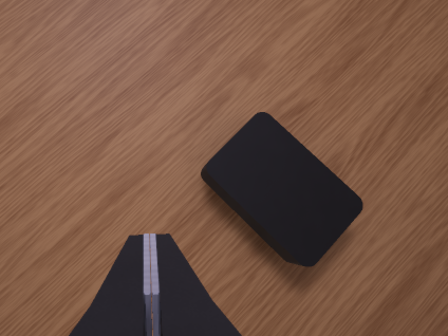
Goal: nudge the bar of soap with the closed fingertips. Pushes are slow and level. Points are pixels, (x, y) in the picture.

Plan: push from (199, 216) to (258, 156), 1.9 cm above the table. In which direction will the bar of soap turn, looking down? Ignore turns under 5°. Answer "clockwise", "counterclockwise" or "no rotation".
clockwise
